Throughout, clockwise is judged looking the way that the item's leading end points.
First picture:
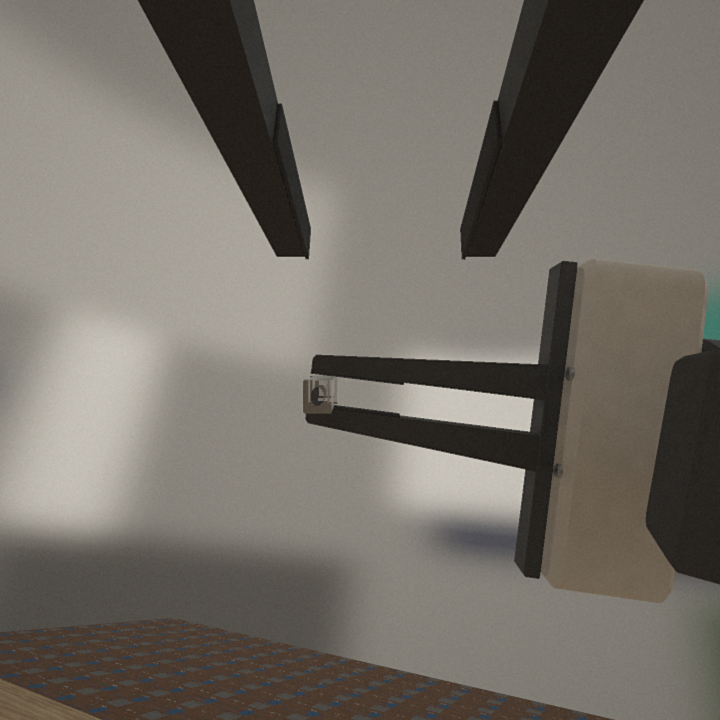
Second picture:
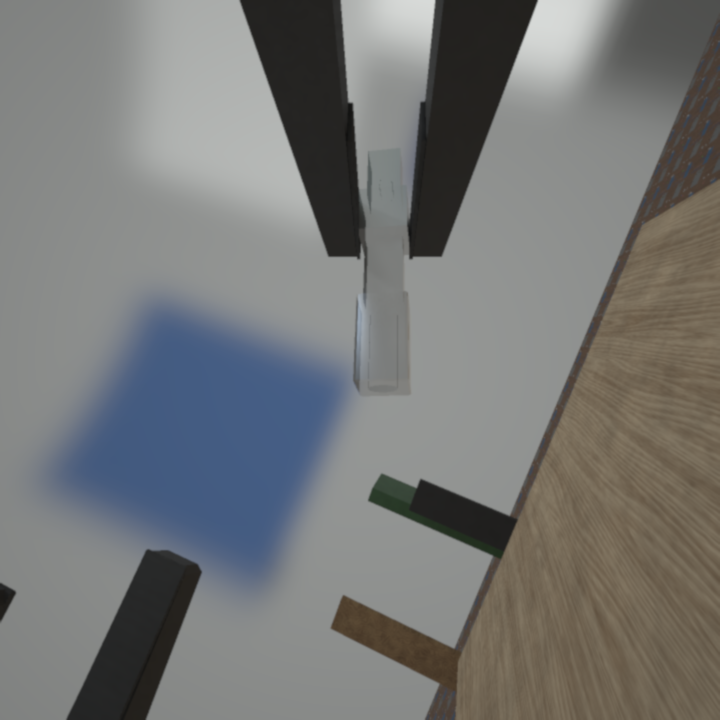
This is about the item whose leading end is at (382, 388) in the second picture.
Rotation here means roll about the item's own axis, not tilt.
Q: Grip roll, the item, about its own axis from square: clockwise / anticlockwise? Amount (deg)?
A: 6.8 degrees clockwise
